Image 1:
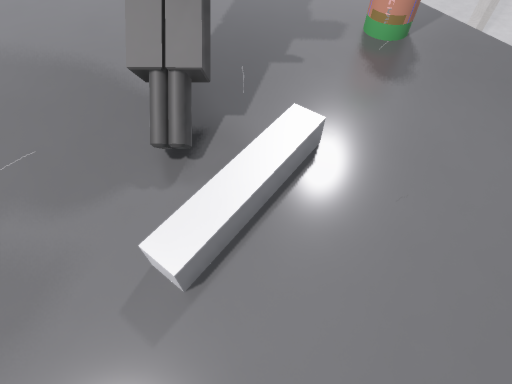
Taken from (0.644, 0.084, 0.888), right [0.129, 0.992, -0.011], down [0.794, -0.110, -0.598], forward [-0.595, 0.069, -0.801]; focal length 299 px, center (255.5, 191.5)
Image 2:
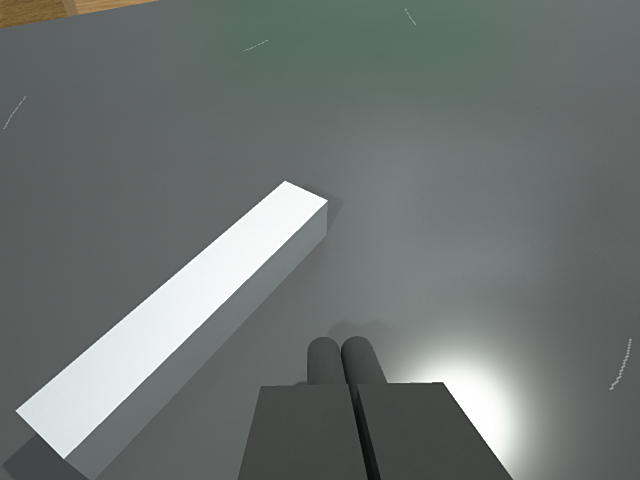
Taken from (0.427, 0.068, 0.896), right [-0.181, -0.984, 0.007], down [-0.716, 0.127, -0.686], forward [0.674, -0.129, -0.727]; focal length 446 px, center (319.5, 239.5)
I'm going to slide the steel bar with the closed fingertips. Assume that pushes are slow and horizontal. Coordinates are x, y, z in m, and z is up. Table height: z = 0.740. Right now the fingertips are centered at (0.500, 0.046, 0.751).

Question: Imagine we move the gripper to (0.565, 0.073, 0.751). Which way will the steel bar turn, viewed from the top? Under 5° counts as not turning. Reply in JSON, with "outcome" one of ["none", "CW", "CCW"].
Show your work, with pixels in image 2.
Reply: The push goes from (340, 367) to (250, 242).
In image 2, it goes mostly up.
The center of mass is at (207, 302).
The push's line passes right of the center of mass.
Pushing up, right of the center of mass, turns it counterclockwise.
Answer: {"outcome": "CCW"}

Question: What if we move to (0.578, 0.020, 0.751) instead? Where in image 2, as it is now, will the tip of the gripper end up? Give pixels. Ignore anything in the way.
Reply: (359, 209)

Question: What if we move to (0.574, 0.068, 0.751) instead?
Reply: (258, 227)

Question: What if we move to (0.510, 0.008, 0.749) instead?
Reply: (432, 329)

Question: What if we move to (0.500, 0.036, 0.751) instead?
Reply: (368, 362)

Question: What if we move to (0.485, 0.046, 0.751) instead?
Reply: (349, 406)

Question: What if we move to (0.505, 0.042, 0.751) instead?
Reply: (348, 351)
